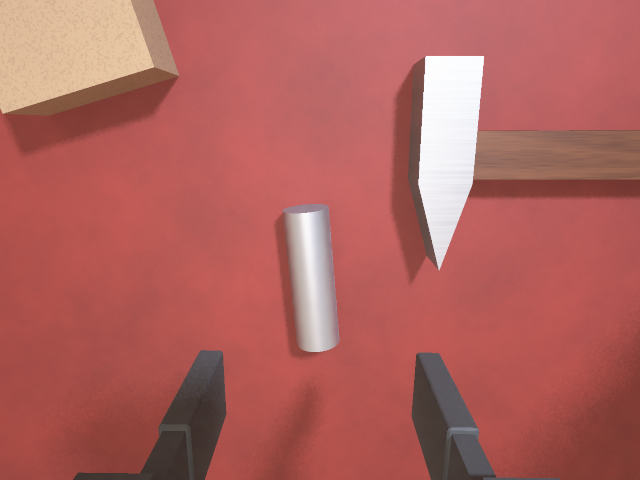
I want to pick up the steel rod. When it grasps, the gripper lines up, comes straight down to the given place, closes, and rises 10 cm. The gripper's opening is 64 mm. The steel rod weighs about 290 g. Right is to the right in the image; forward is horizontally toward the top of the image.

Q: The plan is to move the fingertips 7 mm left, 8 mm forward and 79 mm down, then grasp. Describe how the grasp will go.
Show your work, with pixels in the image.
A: Open fingertips: (245, 280) and (369, 281)
Their height above the table: 29 mm
Way in: clear.
Between the pads: nothing. They close 5 mm short of it.
Answer: The fingers miss it, and close on air.

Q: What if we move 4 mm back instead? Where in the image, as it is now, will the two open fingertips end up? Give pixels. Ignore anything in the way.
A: (225, 395) and (412, 397)

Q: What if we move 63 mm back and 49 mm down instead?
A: (254, 437) and (385, 438)

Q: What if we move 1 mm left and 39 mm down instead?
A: (241, 330) and (391, 331)
